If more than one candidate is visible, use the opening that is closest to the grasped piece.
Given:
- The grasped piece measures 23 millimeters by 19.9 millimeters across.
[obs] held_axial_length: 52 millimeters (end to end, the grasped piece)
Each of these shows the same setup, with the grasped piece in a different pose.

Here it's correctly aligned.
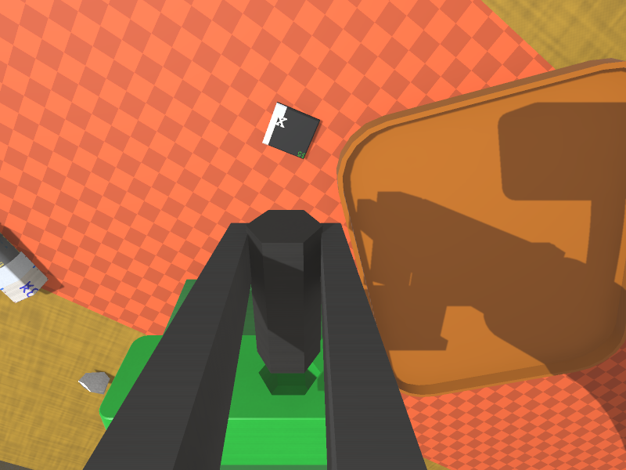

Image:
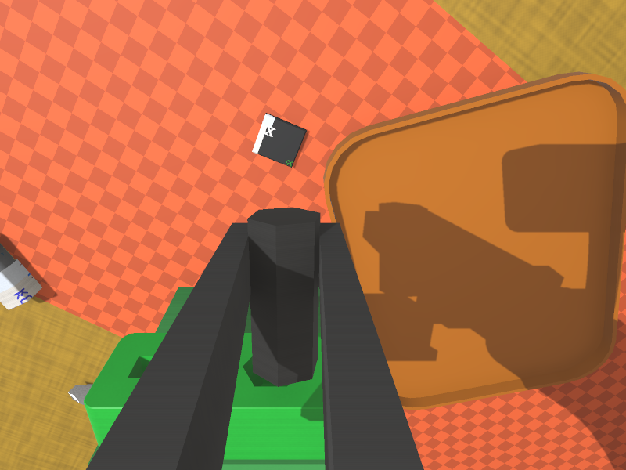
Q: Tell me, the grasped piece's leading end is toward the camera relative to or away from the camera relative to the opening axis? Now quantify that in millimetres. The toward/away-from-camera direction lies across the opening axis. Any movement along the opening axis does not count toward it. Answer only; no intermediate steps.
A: 14 mm toward

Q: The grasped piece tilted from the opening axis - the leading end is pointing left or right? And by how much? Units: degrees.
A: 1 degree left

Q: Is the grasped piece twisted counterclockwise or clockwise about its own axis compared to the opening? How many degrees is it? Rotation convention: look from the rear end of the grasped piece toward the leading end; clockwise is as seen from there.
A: 20 degrees counterclockwise

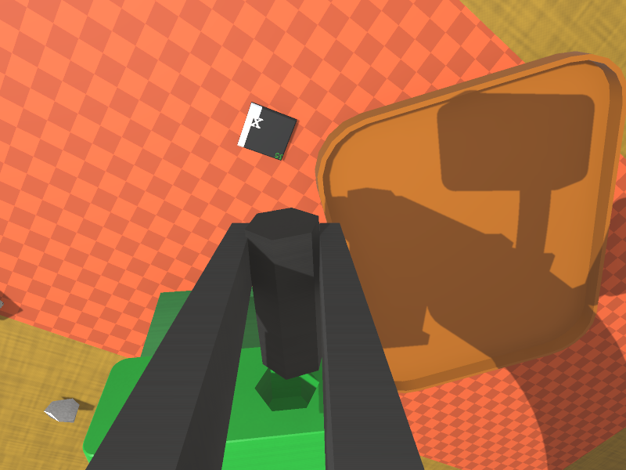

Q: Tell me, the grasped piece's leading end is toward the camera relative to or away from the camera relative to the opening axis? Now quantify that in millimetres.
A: 5 mm away

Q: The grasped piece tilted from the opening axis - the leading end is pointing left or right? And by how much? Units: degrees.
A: 3 degrees right

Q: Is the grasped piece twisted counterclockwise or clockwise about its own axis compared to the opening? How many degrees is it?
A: 12 degrees counterclockwise

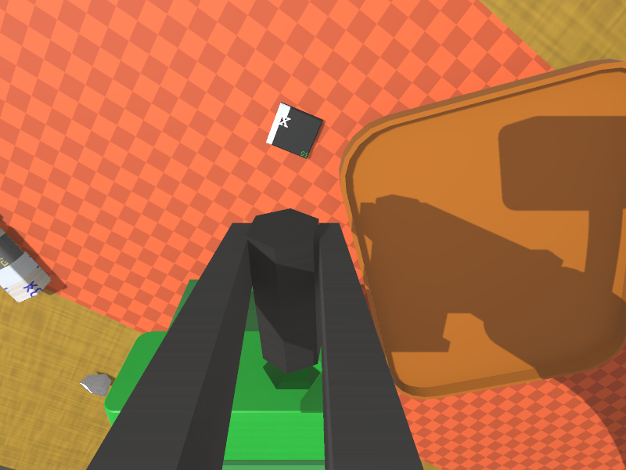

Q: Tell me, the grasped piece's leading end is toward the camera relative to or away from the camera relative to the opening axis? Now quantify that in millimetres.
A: 0 mm

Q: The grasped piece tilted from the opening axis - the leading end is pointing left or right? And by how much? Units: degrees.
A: 2 degrees right

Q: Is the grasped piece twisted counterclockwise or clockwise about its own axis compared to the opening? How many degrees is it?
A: 21 degrees counterclockwise

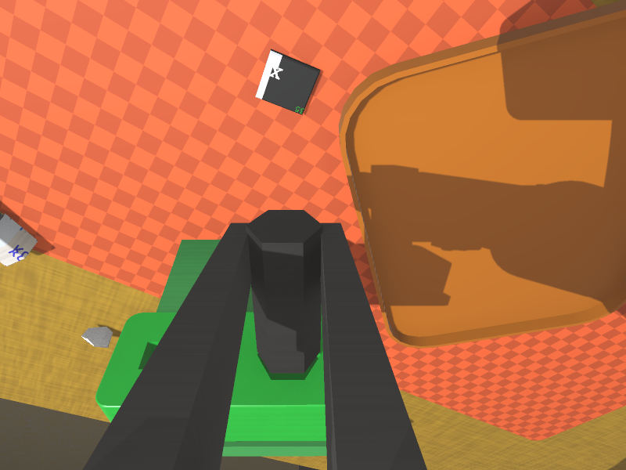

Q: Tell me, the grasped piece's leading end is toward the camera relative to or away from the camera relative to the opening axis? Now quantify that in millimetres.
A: 0 mm

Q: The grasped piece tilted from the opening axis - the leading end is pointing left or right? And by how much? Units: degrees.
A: 1 degree left

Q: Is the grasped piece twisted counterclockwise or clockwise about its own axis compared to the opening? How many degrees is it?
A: 0 degrees

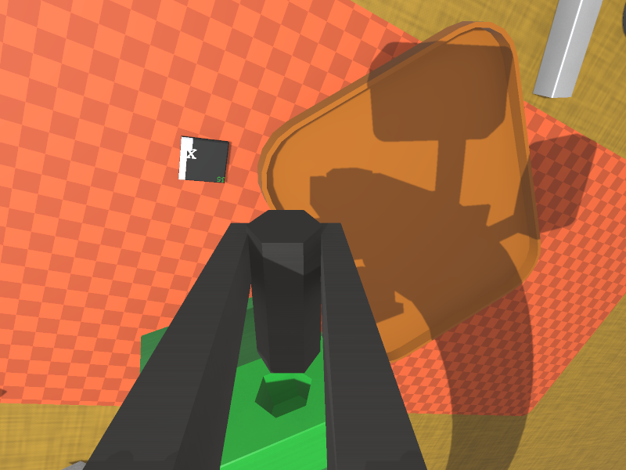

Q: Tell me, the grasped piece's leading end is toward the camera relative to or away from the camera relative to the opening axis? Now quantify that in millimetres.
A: 0 mm

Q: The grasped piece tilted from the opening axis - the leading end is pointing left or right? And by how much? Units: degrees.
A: 10 degrees left

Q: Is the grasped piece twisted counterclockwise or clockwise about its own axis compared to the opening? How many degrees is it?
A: 18 degrees clockwise

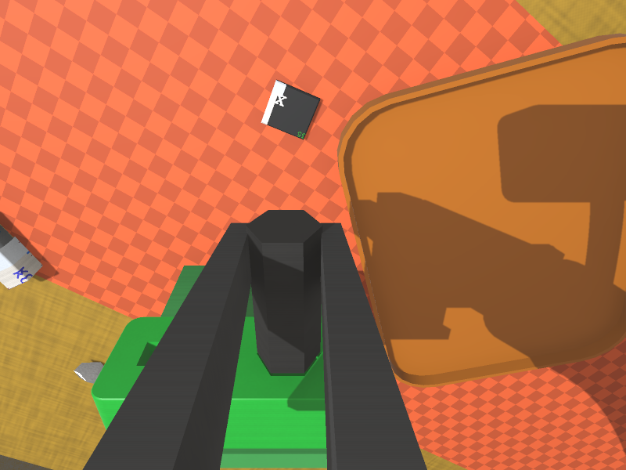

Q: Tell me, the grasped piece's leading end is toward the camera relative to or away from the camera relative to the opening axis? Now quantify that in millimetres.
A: 0 mm

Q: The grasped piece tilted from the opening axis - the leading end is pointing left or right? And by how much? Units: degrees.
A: 0 degrees

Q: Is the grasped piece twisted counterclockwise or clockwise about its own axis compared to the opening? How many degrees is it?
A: 0 degrees

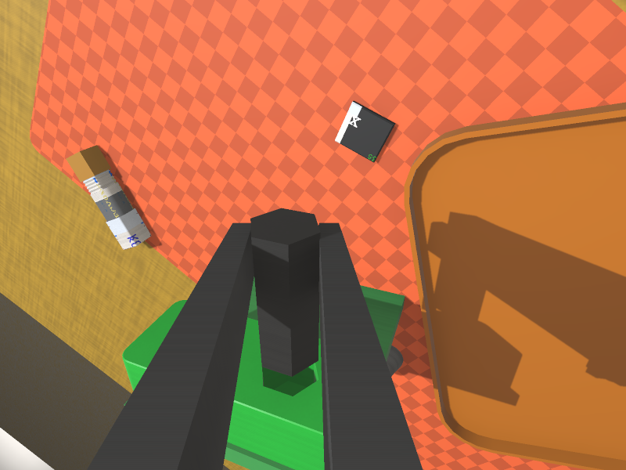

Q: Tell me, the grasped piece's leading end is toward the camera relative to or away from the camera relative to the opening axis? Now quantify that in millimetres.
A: 0 mm

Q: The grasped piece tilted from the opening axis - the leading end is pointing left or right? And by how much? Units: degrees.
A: 0 degrees

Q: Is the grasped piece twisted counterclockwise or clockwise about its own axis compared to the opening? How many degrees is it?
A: 0 degrees
